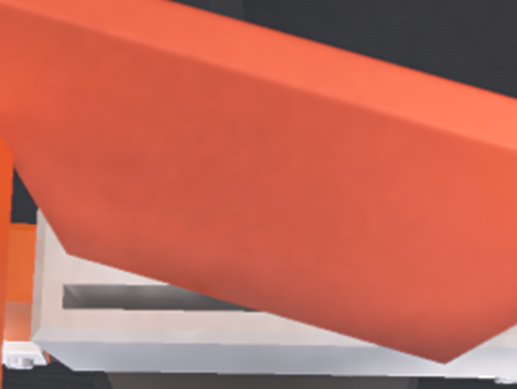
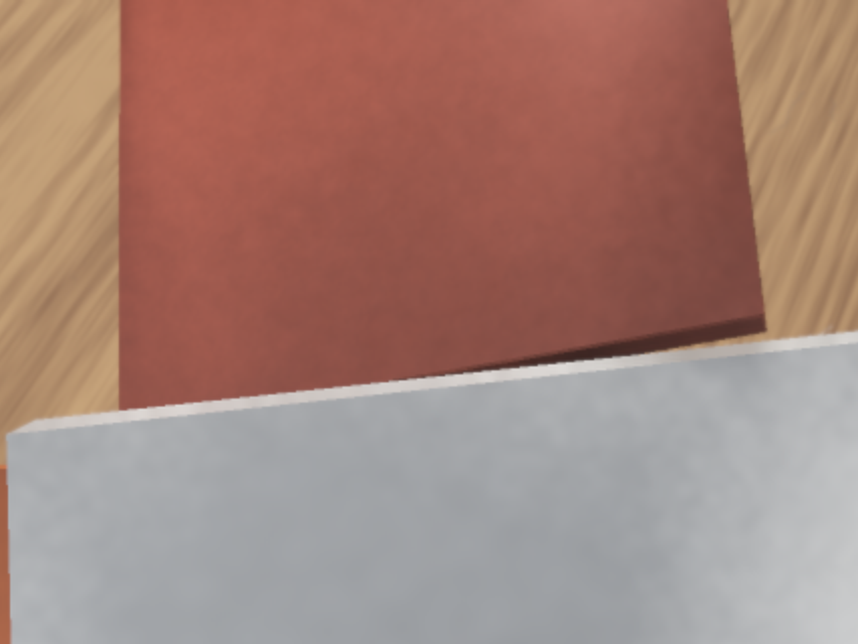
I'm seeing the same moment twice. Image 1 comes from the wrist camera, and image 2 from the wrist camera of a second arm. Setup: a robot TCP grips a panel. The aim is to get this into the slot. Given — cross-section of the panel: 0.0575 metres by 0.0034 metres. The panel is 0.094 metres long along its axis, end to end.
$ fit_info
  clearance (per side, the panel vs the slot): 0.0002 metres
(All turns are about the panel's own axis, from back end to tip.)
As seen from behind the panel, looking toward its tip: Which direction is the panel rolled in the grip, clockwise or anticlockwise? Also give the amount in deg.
Clockwise, 15 degrees

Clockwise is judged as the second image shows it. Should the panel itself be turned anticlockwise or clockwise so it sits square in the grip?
Clockwise
